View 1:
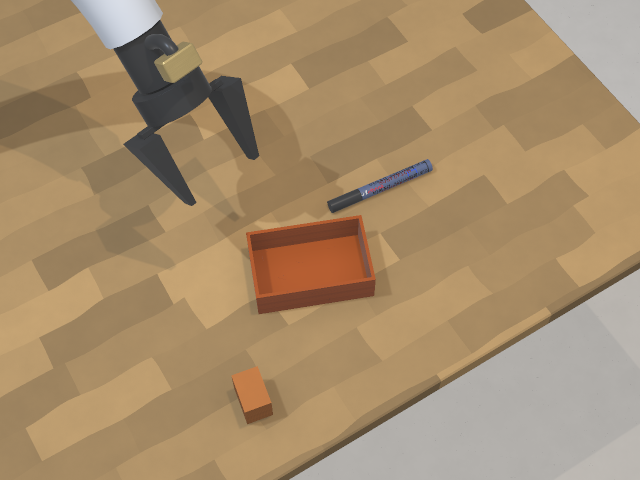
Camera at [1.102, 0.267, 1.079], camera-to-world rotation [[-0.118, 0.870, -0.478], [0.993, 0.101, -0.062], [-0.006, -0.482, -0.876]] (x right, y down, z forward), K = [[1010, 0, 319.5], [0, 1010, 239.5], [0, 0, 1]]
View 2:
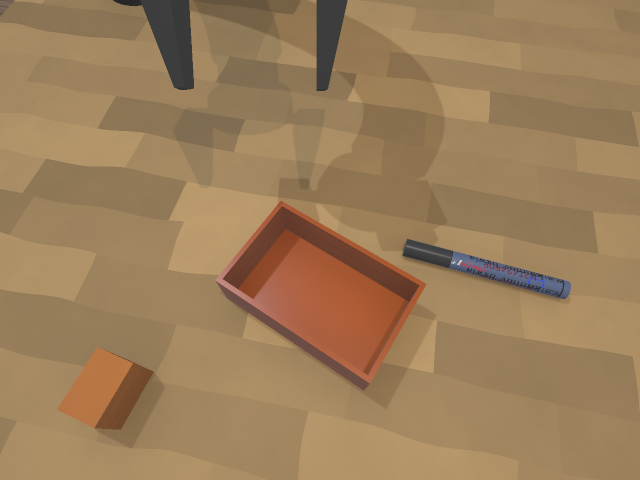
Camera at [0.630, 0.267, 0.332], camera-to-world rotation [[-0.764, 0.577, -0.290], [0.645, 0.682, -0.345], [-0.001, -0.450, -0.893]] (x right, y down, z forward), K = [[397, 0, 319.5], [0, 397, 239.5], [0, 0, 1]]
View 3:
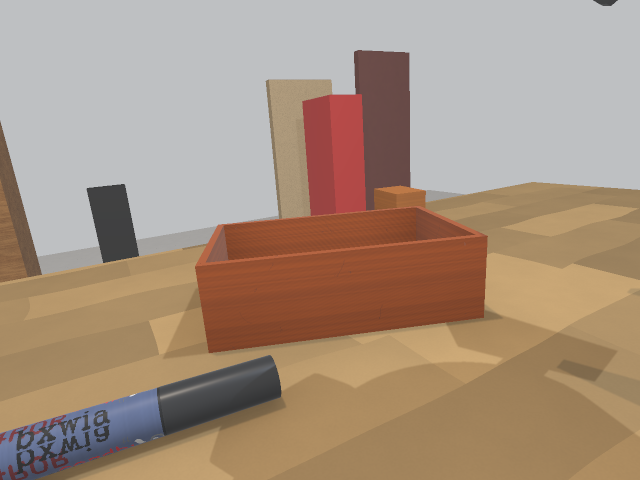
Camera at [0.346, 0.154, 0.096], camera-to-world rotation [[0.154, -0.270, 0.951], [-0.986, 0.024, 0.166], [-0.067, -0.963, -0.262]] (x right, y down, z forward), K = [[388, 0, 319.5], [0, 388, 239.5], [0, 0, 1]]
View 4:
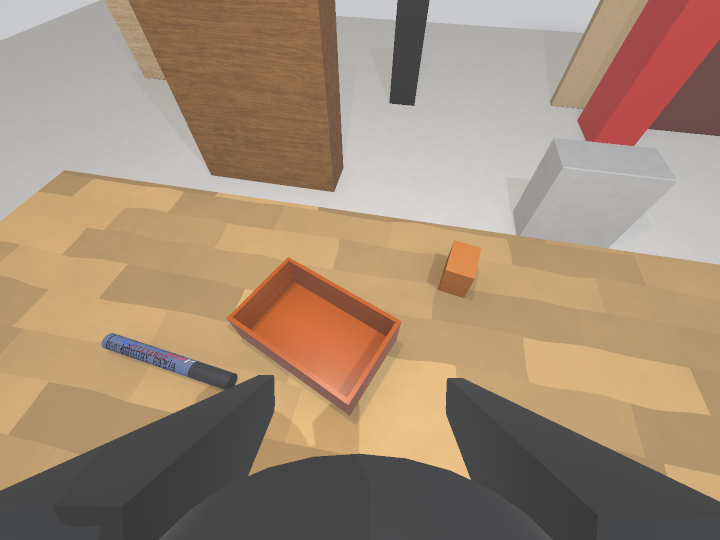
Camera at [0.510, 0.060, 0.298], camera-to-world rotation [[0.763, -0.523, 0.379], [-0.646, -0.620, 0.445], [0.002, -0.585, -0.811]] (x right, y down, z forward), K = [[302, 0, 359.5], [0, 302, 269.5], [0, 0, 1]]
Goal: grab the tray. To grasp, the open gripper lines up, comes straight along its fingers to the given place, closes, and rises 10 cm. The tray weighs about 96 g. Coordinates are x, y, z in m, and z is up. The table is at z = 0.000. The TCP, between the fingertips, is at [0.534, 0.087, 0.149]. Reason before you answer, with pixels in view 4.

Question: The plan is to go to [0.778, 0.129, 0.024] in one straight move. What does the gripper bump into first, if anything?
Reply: Path of the gripper's tip: [360, 393] to [494, 250]
Height above the table: 0.149 m to 0.024 m
After 0.233 m, a finger hits the block at [445, 268].
Answer: The block
